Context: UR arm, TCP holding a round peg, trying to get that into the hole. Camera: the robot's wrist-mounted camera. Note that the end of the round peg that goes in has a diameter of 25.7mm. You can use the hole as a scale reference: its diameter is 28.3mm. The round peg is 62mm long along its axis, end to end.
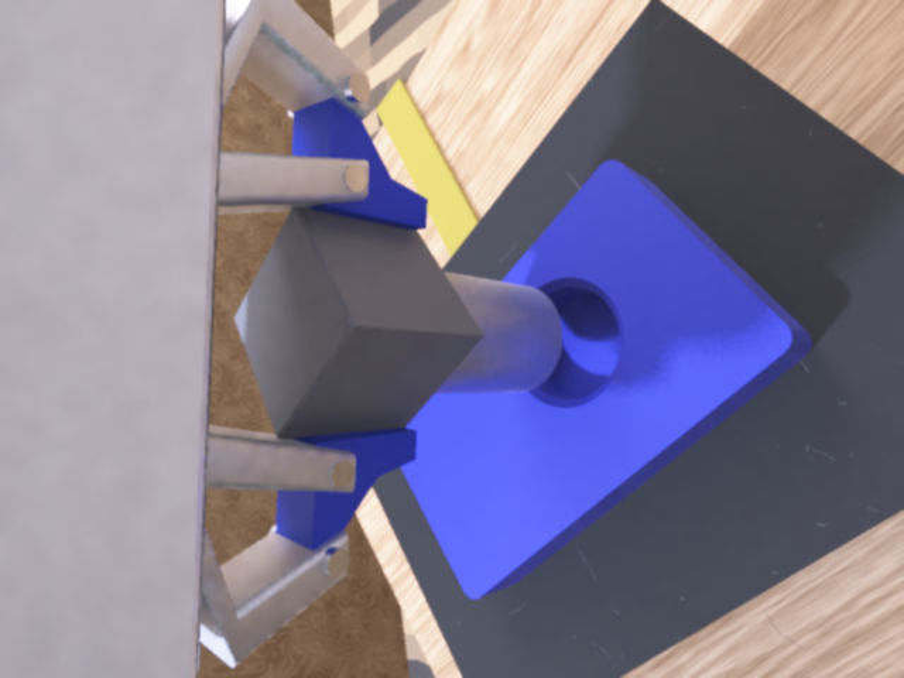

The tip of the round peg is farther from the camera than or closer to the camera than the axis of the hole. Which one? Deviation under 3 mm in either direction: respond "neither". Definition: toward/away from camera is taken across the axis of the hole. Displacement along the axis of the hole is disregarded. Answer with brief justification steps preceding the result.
Tip at (518, 338), hole at (563, 342)
Gap along the axis ≈ 10.2 mm
Pushed straight in, it lands at (542, 341)
Its miss has a component of 21.3 px farther from the camera
Scale that way ≈ 3.4 px/mm
Offset = 21.3 / 3.4 = 6.3 mm
Answer: farther
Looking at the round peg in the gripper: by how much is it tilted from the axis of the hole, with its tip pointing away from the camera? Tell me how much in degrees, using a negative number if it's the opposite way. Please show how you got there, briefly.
If it were straight, the round peg would be seen about 36° from end-on
It's seen about 39° from end-on
Its tail end leans 39 - 36 = 3° farther from the camera, so its tip points closer to the camera
Answer: -3
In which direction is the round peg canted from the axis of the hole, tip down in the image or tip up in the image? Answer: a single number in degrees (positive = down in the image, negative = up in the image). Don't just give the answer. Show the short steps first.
Tip at (518, 338)
50 mm back along its center line: (344, 325)
If it were straight, that would be at (354, 320)
The difference has a component of 6.6 px down in the image
At about 5.51 px/mm, that's 6.6 / 5.51 = 1.2 mm
Its tail end leans asin(1.2 / 50) = 1° that way, so its tip points up in the image
Answer: -1
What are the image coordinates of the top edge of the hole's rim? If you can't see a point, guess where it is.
(570, 285)
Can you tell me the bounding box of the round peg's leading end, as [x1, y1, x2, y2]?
[479, 286, 562, 392]
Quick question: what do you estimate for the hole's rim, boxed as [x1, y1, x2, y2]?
[516, 285, 616, 399]
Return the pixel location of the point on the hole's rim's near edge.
(615, 348)
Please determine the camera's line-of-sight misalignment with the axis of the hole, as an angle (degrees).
32
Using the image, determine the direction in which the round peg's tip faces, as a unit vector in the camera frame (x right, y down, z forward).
[0.71, 0.05, 0.70]
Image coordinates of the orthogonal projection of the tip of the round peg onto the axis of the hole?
(540, 339)
